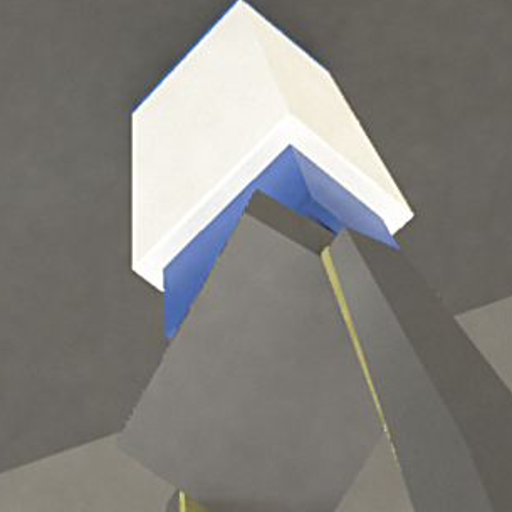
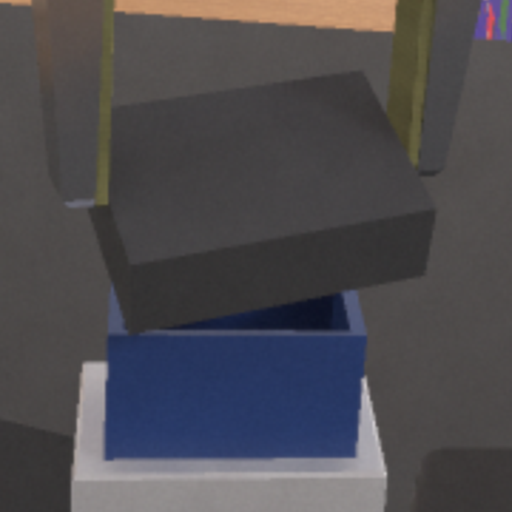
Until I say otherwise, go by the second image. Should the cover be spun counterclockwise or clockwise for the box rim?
Clockwise

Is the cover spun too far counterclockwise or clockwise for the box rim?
Counterclockwise

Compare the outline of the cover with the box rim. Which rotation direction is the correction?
Clockwise

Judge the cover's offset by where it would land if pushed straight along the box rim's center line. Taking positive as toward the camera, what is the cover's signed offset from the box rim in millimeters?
+3.6 mm

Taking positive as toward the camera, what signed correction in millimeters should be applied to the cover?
-3.6 mm

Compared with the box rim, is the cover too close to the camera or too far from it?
Too close

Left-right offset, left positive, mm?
-1.3 mm

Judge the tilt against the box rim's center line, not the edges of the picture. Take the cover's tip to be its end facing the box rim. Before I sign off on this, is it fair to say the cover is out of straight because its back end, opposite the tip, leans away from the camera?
No

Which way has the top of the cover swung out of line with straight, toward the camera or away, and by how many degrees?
Toward the camera, 20°
